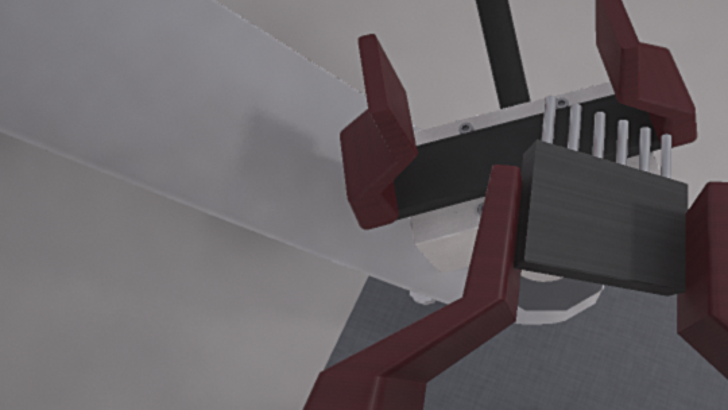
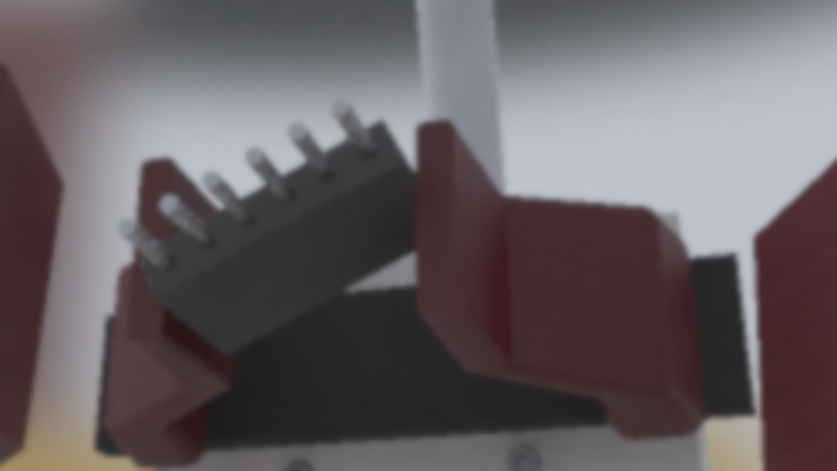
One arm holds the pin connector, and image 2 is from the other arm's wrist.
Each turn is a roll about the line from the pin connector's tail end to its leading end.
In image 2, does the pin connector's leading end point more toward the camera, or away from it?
Toward
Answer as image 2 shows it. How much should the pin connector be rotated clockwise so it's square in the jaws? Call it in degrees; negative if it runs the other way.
25
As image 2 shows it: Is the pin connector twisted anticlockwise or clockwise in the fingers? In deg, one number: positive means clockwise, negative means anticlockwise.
-25
